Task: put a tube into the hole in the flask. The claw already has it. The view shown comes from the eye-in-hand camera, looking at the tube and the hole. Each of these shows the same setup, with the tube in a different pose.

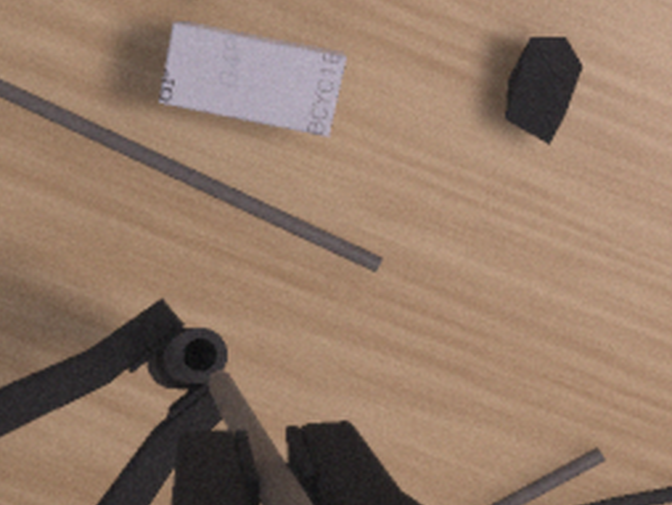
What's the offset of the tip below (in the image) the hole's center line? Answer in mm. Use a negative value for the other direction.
6
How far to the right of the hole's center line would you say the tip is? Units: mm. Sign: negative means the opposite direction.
3
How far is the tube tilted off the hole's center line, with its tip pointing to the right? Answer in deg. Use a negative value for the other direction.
2
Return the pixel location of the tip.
x=220, y=382
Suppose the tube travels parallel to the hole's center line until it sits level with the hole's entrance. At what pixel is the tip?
x=211, y=382
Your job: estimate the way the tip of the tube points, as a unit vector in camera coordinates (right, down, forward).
[-0.01, -0.17, 0.99]
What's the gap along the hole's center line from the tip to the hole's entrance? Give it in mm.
Unclear from nearly end-on: roughly 0 to 27 mm. A side view would help.

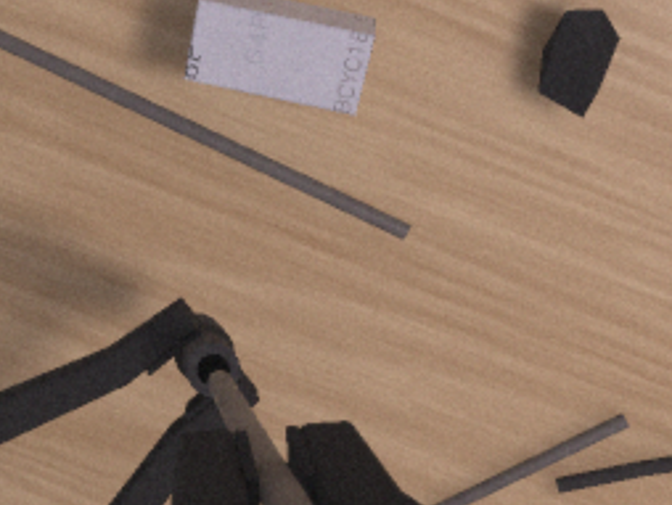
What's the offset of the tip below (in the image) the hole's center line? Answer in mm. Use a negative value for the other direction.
0
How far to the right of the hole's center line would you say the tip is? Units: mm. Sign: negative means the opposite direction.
0
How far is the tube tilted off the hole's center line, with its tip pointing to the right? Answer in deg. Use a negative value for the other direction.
0
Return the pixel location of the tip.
x=220, y=382
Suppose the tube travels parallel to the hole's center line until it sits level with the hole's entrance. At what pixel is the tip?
x=213, y=370
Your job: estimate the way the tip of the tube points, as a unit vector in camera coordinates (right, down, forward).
[-0.01, -0.17, 0.99]
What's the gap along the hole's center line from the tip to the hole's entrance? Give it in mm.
Unclear from nearly end-on: roughly 2 to 33 mm. A side view would help.
